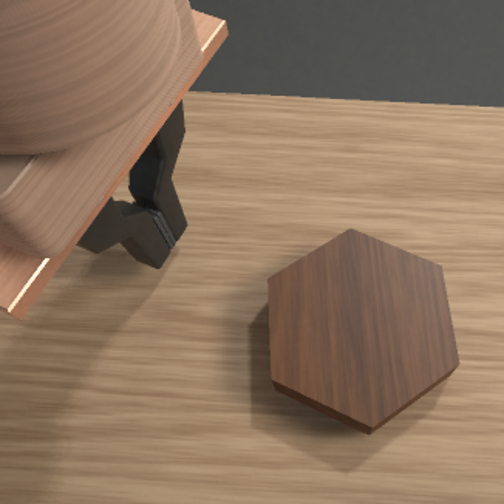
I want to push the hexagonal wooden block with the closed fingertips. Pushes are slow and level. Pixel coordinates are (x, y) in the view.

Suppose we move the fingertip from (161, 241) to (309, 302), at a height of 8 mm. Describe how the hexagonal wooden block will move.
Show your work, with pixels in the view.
In the view, it goes mostly right.
The center of mass is at (359, 327).
The push's line passes through the center of mass.
Pushing right, through the center of mass, slides it with almost no turn.
Answer: It slides along with almost no turn.
